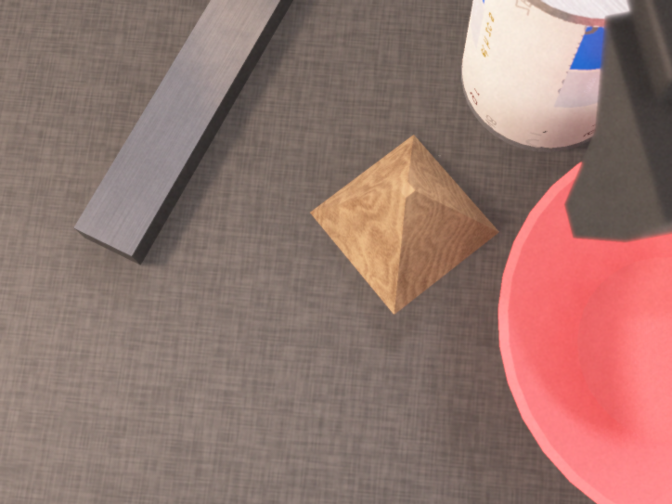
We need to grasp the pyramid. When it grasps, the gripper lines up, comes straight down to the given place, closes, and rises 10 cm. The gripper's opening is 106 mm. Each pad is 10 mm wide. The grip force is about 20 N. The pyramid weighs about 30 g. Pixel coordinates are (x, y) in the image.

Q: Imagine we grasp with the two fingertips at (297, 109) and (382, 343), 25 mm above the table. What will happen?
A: The fingers miss it, and close on air.
